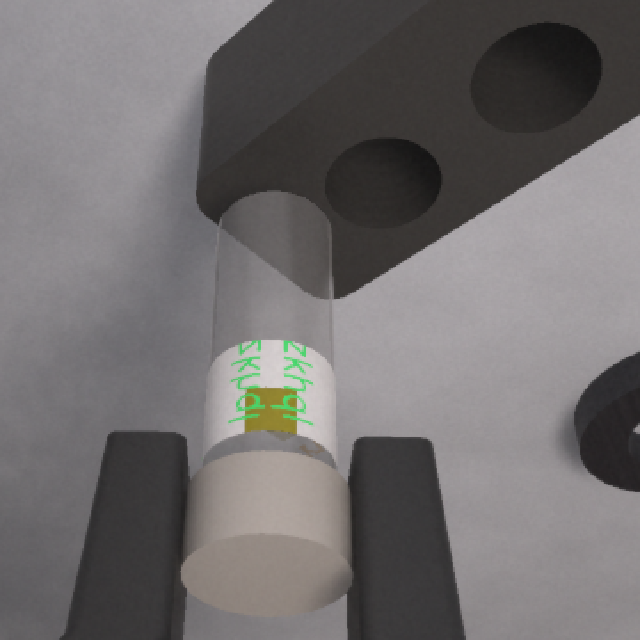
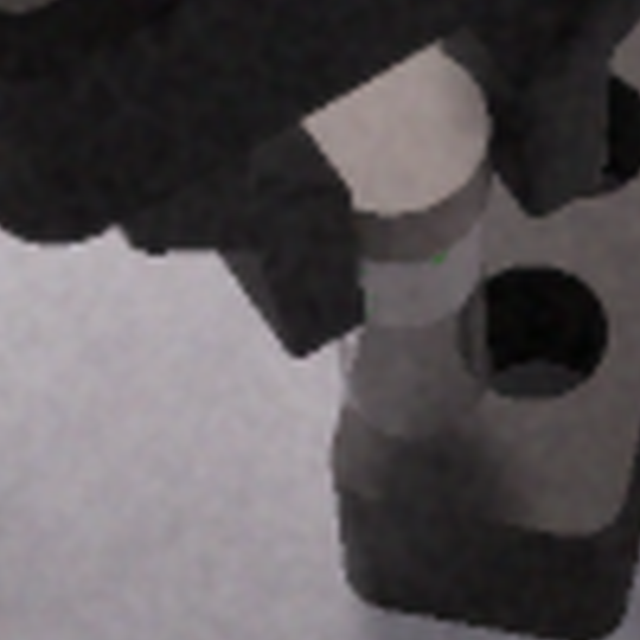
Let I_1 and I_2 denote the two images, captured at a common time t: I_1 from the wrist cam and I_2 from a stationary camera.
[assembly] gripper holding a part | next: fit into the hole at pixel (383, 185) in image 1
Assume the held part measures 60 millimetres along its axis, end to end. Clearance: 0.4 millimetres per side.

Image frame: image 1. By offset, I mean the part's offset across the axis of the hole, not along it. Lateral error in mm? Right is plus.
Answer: -16.8 mm
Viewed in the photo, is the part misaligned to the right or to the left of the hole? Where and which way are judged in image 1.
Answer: Left
